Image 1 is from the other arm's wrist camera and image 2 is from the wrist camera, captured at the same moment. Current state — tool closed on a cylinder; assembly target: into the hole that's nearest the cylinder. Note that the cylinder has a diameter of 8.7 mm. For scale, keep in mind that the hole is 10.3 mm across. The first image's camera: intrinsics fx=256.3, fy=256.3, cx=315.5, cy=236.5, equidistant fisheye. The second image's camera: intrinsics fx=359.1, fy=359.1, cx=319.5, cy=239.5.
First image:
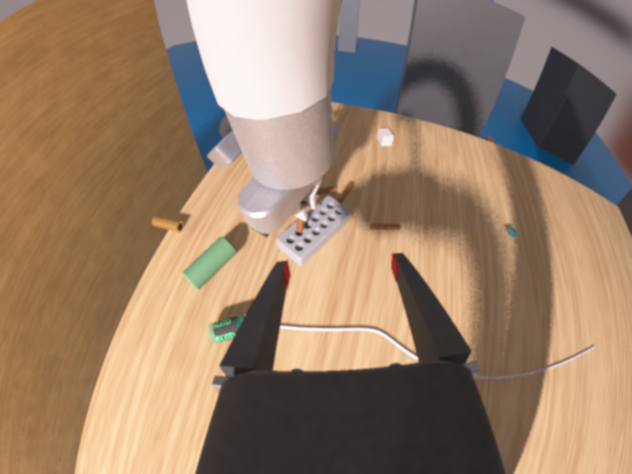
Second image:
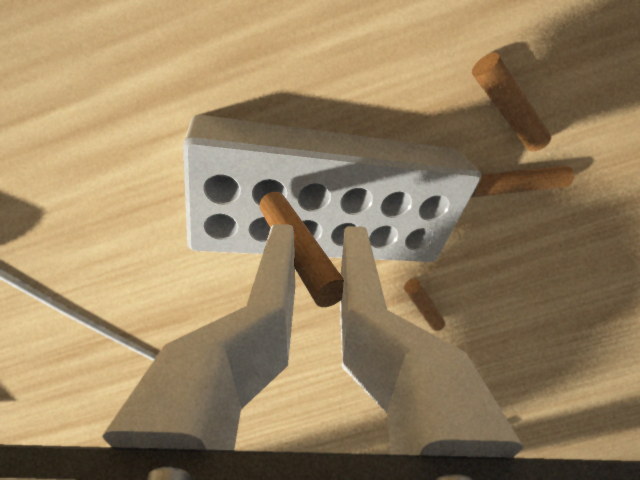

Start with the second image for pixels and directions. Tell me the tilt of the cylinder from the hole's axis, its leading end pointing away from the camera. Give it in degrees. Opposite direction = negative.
1
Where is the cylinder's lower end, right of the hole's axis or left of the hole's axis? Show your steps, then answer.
Leading end at [272, 204], hole at [269, 193]
Gap along the axis ≈ 5.1 mm
Pushed straight in, it lands at [272, 195]
Its miss has a component of 2.4 px right
Scale that way ≈ 3.14 px/mm
Offset = 2.4 / 3.14 = 0.8 mm
So: right
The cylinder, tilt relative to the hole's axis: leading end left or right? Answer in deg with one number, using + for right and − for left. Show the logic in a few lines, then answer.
Leading end at [272, 204]
30 mm back along its center line: [312, 264]
If it were straight, that would be at [278, 272]
The difference has a component of 34.8 px right
At about 4.0 px/mm, that's 34.8 / 4.0 = 8.7 mm
Its tail end leans asin(8.7 / 30) = 17° that way, so its leading end points left
So: -17
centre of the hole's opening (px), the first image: [299, 232]
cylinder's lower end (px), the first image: [299, 229]
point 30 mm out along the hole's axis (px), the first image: [297, 217]
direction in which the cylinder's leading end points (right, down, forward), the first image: [-0.14, 0.74, 0.66]
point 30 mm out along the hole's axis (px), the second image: [274, 257]
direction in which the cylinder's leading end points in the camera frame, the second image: [-0.42, -0.58, 0.69]
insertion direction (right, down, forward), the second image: [-0.14, -0.64, 0.75]
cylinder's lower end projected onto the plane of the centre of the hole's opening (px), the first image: [299, 232]
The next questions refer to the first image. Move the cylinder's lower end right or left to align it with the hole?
left
